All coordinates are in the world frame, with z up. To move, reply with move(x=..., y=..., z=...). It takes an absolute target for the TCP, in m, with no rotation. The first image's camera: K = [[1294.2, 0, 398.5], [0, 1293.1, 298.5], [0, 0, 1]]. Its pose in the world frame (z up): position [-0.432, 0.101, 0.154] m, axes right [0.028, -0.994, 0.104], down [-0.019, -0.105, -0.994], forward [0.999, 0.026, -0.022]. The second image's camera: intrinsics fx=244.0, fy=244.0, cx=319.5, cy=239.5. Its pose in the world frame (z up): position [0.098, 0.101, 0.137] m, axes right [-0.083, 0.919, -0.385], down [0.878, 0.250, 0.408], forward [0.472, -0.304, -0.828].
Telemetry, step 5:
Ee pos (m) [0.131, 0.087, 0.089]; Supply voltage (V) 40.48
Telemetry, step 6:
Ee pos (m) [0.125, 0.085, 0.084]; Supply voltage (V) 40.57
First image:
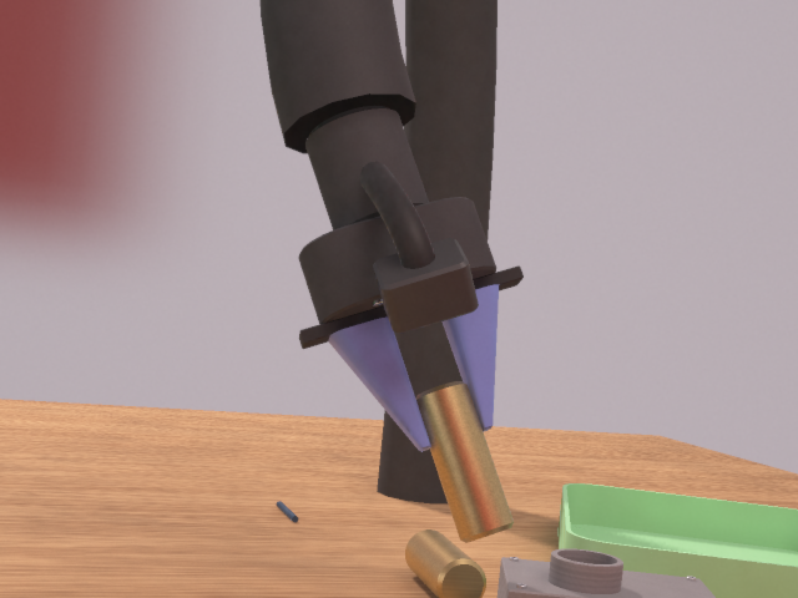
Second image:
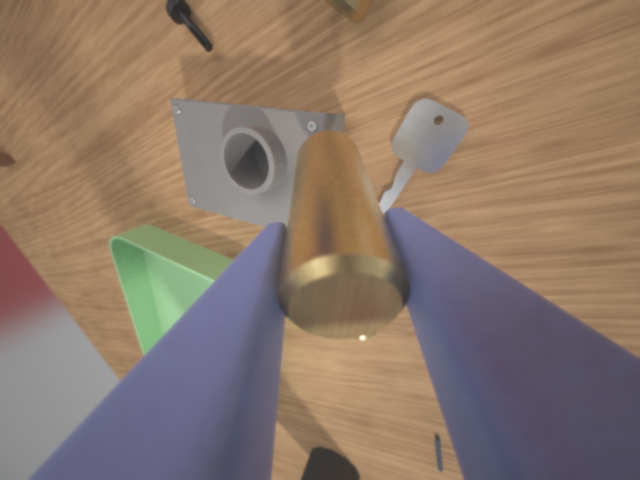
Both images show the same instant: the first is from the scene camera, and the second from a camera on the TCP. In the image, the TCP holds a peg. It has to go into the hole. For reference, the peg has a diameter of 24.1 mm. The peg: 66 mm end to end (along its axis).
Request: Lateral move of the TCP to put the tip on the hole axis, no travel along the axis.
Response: move(x=0.133, y=0.042, z=0.084)
